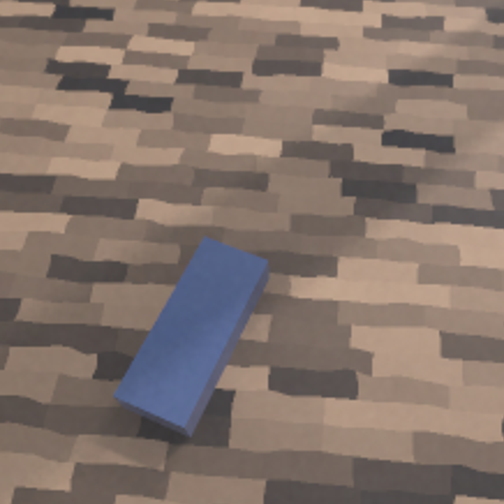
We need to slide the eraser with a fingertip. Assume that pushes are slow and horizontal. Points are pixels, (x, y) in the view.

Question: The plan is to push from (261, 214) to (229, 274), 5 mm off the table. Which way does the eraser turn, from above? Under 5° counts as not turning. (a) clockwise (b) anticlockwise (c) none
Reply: c
